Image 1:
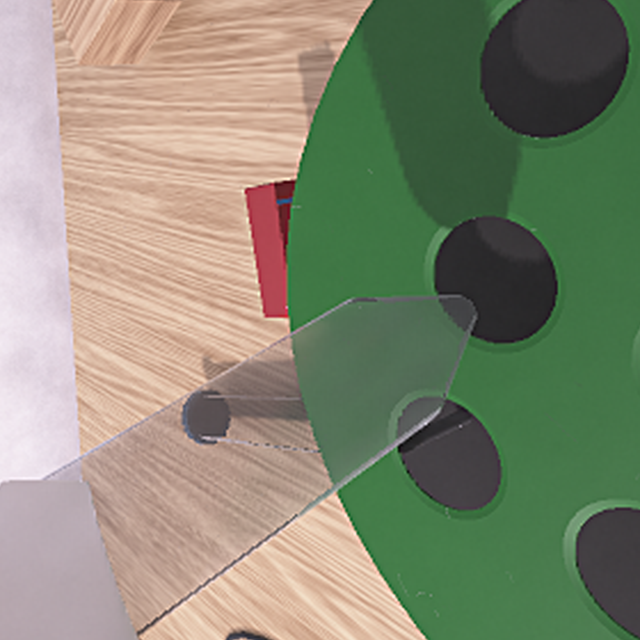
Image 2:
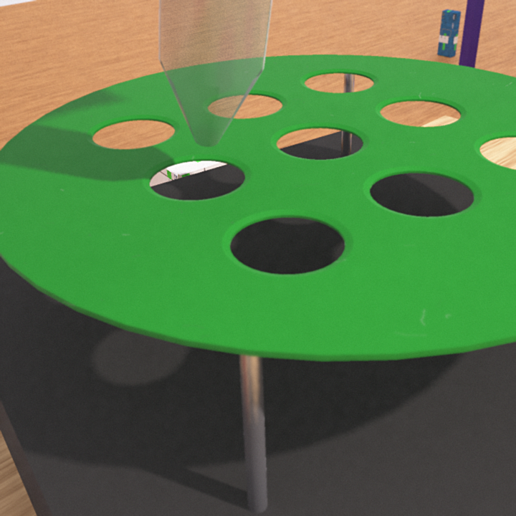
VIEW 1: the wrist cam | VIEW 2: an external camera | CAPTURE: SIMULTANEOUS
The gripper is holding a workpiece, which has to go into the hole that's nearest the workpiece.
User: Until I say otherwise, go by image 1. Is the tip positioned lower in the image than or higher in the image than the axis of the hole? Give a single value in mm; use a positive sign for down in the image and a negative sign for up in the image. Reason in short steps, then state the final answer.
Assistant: Tip at (461, 309), hole at (488, 281)
Gap along the axis ≈ 12.3 mm
Pushed straight in, it lands at (494, 299)
Its miss has a component of 18.9 px down in the image
Scale that way ≈ 4.5 px/mm
Offset = 18.9 / 4.5 = 4.2 mm
Answer: 4.2
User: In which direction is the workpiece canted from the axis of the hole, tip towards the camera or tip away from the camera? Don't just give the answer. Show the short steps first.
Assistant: If it were straight, the workpiece would be seen about 36° from end-on
It's seen about 45° from end-on
Its back end leans 45 - 36 = 9° away from the camera, so its tip points towards the camera
Answer: Towards
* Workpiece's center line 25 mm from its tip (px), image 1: (385, 360)
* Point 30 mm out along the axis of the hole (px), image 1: (404, 307)
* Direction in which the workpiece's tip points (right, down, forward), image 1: [0.82, -0.39, 0.43]
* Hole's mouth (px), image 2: (197, 176)
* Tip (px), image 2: (206, 140)
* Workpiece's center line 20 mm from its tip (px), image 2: (210, 78)
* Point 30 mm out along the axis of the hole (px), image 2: (188, 79)
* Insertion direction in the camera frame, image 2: [0.03, 0.84, 0.54]
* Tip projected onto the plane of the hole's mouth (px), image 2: (209, 178)
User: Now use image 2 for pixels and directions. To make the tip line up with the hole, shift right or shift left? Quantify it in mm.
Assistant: 3.7 mm left
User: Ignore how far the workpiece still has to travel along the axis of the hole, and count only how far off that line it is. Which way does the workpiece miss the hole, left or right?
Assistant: right
